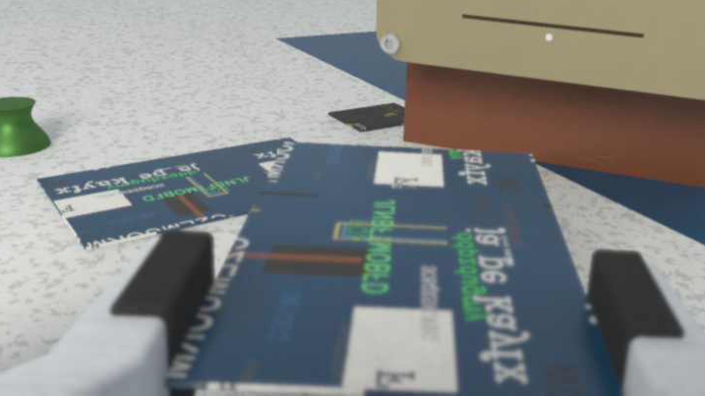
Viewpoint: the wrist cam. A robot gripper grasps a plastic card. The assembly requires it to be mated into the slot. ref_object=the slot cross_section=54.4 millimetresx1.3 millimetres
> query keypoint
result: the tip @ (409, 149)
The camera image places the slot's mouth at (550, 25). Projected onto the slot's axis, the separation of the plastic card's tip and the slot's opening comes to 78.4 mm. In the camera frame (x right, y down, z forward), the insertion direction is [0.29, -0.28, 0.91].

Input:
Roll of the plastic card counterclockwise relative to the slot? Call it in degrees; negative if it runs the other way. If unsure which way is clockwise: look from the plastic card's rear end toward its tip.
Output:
0
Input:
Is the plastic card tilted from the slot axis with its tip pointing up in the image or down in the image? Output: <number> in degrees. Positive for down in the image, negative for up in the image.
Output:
-1
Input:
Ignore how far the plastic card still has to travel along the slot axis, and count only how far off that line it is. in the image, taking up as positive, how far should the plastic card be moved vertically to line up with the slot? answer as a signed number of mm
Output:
+15 mm
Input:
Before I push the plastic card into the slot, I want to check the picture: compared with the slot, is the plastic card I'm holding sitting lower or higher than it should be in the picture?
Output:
lower
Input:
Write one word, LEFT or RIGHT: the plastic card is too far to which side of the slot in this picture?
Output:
LEFT
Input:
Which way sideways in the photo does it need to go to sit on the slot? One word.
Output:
right
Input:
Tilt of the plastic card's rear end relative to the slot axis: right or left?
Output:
Right
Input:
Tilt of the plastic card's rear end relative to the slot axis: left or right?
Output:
Right
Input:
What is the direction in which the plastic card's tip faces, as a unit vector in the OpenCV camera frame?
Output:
[-0.02, -0.31, 0.95]
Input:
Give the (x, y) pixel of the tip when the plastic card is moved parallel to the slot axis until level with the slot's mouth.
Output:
(491, 72)
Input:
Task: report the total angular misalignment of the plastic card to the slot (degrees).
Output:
18 degrees
